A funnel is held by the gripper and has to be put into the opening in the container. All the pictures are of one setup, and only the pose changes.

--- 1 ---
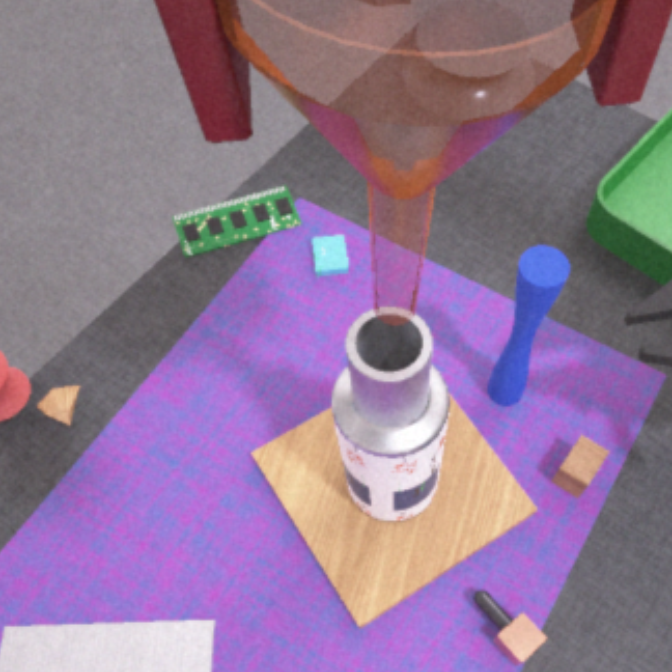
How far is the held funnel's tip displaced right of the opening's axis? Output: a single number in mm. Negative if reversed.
2

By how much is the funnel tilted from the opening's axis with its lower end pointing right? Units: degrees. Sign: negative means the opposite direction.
-2

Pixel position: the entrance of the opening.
(389, 342)

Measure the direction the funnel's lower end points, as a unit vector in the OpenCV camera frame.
[-0.07, 0.37, 0.93]

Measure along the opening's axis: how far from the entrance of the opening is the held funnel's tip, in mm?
25 mm

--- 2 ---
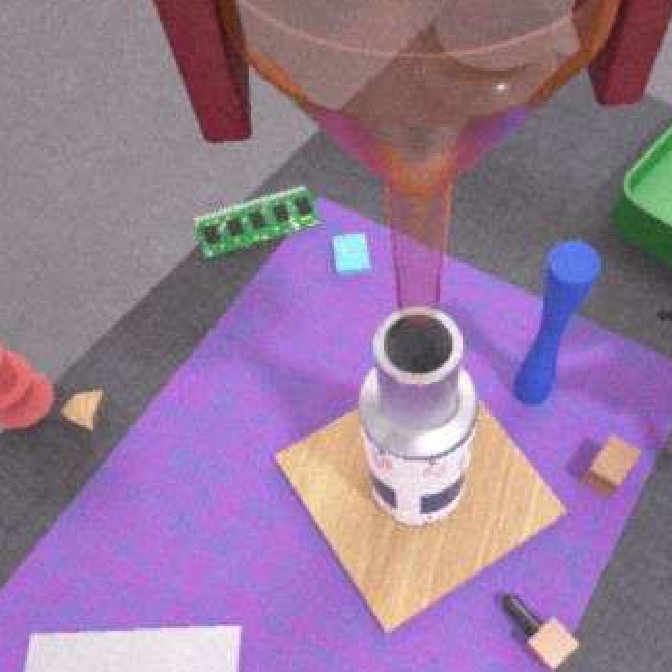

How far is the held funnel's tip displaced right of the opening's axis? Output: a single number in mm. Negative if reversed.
0

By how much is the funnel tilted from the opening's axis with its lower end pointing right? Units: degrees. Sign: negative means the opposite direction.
0

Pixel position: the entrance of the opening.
(418, 343)

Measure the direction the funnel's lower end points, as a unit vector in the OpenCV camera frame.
[0.00, 0.36, 0.93]

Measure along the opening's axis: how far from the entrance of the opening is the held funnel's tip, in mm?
20 mm

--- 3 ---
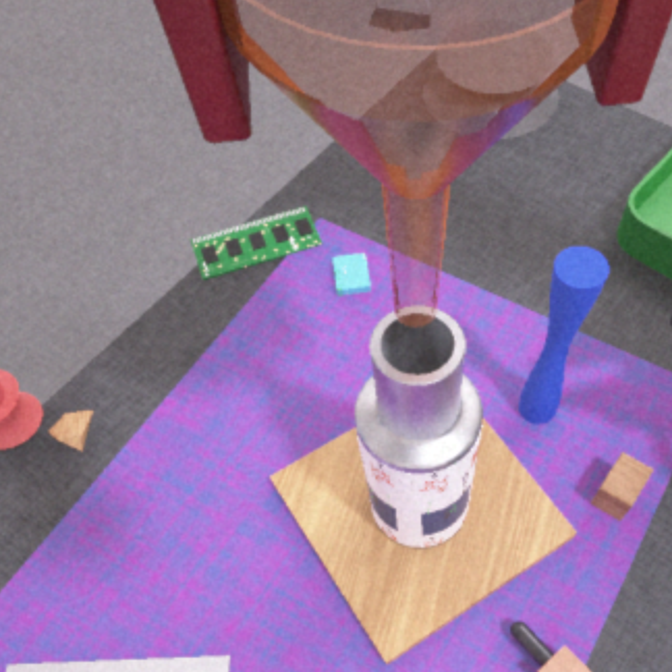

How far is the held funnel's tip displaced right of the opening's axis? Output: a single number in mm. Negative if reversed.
0

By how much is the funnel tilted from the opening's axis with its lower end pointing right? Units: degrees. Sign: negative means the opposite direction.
-1

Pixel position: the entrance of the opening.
(417, 343)

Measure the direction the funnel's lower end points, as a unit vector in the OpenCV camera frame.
[-0.01, 0.38, 0.93]

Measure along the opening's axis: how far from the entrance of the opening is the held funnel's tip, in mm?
10 mm

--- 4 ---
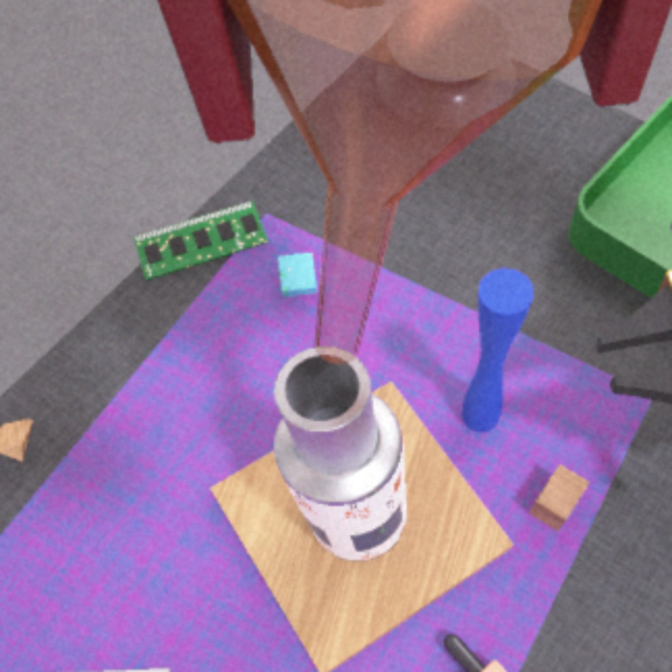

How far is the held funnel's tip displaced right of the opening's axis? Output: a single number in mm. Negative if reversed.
7

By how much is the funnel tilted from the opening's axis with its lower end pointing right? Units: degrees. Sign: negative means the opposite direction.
-16

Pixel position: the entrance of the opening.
(322, 387)

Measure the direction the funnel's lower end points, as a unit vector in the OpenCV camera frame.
[-0.23, 0.55, 0.81]

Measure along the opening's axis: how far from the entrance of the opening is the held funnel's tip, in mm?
17 mm

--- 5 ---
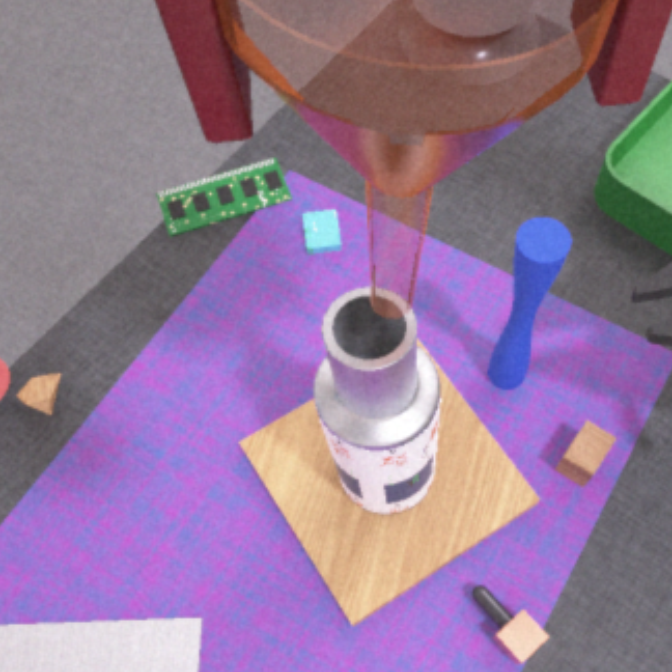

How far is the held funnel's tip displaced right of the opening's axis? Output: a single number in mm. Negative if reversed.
7

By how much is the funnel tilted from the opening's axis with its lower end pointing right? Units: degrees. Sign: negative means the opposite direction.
-4

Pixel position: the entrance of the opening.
(369, 326)

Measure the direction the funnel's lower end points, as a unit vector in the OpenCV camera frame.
[-0.08, 0.34, 0.94]

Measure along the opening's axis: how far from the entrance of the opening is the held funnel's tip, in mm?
8 mm

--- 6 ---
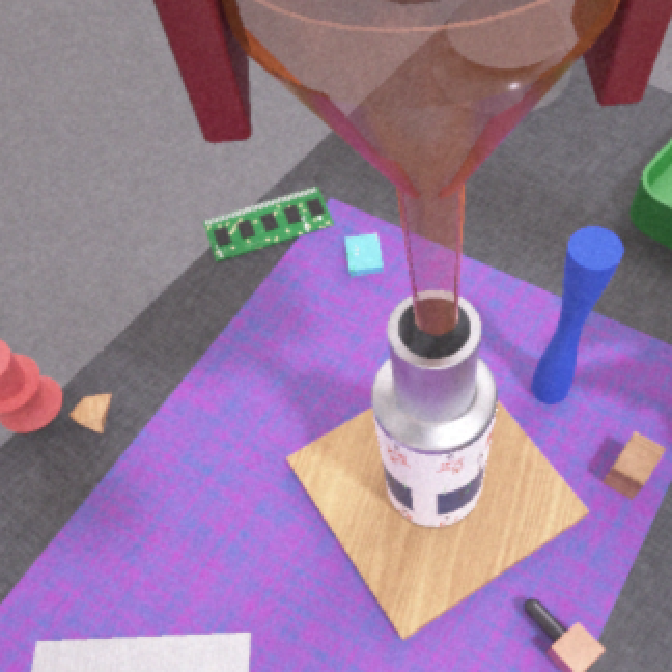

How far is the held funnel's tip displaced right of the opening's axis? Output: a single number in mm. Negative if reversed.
1

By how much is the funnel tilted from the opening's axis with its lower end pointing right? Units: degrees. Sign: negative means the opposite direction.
2

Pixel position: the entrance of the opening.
(434, 327)

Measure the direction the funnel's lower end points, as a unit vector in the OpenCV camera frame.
[0.05, 0.42, 0.91]

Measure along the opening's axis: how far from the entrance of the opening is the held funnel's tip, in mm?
10 mm

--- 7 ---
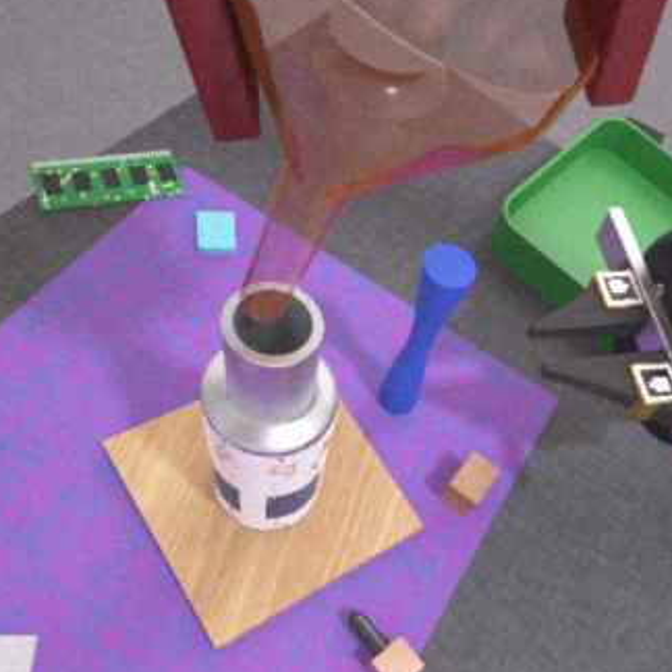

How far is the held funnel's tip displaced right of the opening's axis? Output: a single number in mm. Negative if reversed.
-3

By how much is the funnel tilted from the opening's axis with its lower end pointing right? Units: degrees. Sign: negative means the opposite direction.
-15

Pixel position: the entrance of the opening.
(273, 322)

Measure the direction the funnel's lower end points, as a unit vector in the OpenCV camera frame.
[-0.47, 0.37, 0.80]

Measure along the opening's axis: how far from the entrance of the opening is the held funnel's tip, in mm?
6 mm

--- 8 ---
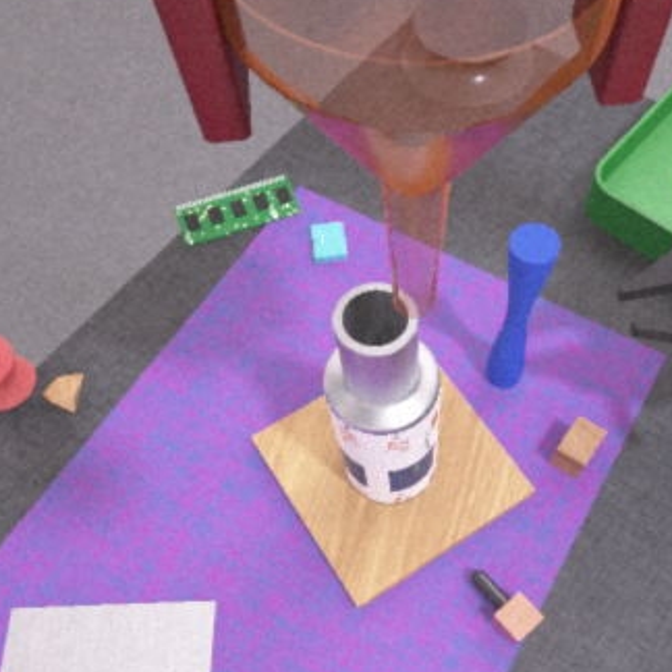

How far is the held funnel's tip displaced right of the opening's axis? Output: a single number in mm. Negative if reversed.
12

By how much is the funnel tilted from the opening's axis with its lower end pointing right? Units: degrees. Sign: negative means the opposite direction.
-1

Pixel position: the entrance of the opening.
(375, 317)

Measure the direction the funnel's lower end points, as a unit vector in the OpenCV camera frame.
[-0.01, 0.34, 0.94]

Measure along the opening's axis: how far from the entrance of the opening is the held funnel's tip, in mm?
24 mm
